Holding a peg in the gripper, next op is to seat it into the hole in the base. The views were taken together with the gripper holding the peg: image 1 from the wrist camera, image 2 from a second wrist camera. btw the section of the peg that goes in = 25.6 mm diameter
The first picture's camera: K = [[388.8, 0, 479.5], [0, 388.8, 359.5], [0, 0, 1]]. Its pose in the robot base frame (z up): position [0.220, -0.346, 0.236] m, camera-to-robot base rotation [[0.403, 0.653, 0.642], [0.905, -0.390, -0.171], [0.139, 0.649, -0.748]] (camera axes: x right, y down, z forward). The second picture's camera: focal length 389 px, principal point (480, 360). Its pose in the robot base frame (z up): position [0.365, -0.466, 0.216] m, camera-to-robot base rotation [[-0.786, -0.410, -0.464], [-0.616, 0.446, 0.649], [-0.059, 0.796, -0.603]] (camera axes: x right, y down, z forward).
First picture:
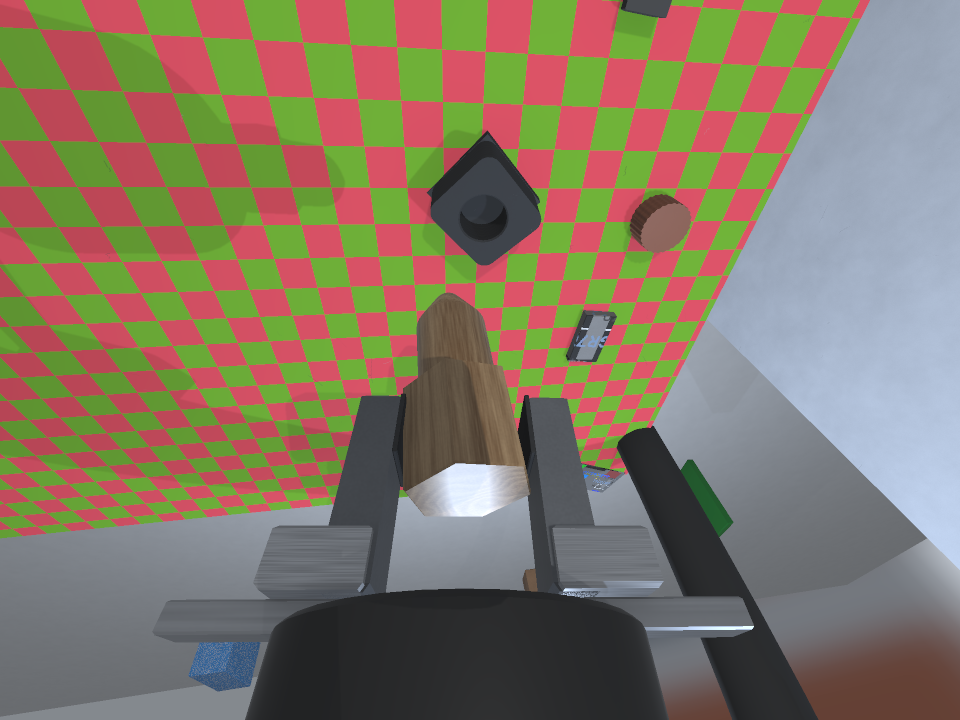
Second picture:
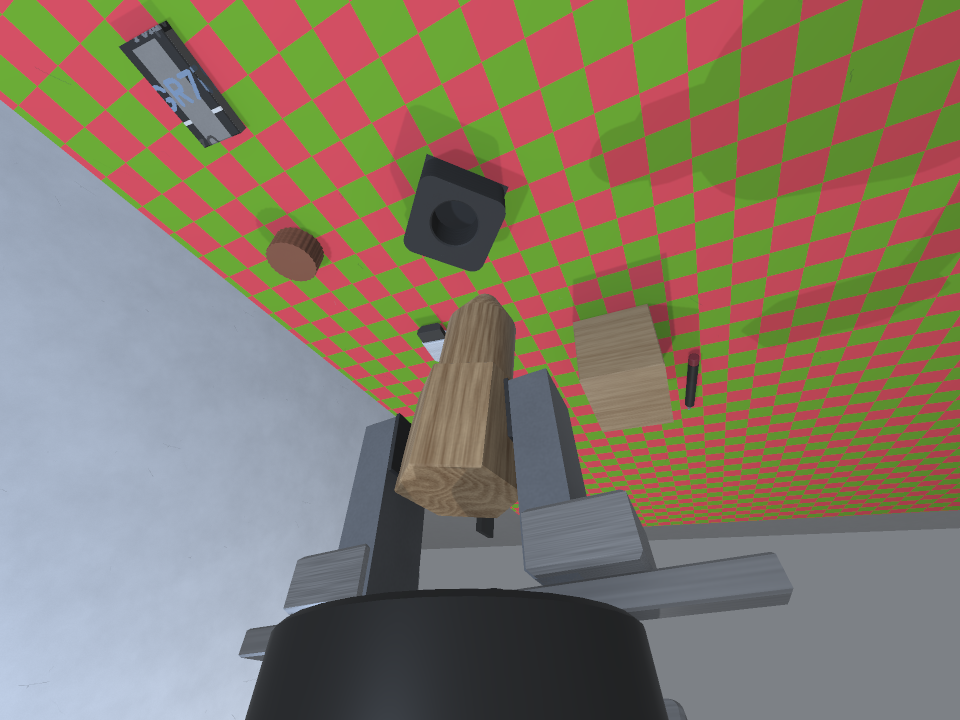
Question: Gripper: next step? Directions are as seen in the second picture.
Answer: Tilt the peg's rear end 5° right, pivoting on its leading end. Shift the peg 16.8 mm left and 7.0 mm farther from the camera. Then push it straight in.
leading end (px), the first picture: (447, 303)
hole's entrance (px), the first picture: (483, 219)
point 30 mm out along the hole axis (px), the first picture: (486, 247)
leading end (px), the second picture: (485, 304)
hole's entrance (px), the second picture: (454, 224)
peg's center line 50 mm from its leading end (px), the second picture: (470, 404)
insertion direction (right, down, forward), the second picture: [0.01, -0.72, 0.70]
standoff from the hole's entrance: 78.0 mm
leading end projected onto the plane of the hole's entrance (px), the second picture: (486, 215)
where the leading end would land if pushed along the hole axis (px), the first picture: (450, 214)
